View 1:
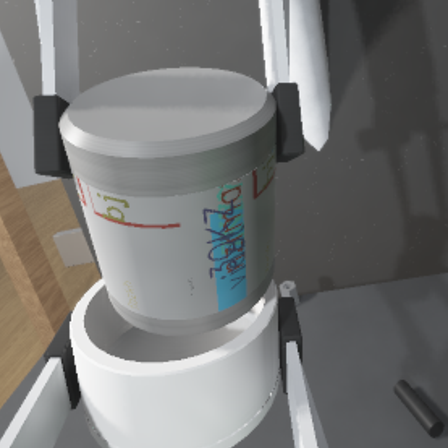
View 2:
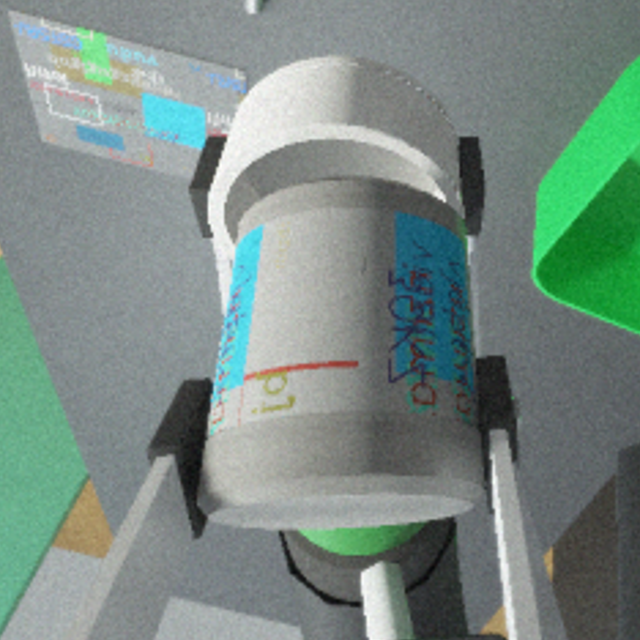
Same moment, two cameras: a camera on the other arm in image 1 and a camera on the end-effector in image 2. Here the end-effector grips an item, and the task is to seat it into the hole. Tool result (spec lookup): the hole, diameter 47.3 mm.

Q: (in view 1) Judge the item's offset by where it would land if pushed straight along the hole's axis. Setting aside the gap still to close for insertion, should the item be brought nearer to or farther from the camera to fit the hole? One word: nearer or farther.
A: nearer
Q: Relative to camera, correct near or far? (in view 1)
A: Near
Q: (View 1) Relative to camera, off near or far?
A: Far
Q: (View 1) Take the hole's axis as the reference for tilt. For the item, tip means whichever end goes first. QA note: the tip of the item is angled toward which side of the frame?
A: Right
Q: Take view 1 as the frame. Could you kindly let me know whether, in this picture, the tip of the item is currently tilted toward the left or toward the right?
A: The tip is tilted toward the right.
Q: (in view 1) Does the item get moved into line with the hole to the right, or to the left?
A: left
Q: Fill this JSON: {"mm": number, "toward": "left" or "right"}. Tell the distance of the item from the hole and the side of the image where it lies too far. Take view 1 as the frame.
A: {"mm": 4.8, "toward": "right"}
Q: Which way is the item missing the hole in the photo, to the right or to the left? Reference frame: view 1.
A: It's missing it to the right.
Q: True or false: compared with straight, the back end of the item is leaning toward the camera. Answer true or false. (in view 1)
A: true
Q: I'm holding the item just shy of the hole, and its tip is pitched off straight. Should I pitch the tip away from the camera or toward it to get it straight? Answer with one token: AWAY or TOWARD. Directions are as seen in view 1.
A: TOWARD
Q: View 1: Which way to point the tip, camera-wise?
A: Toward the camera.
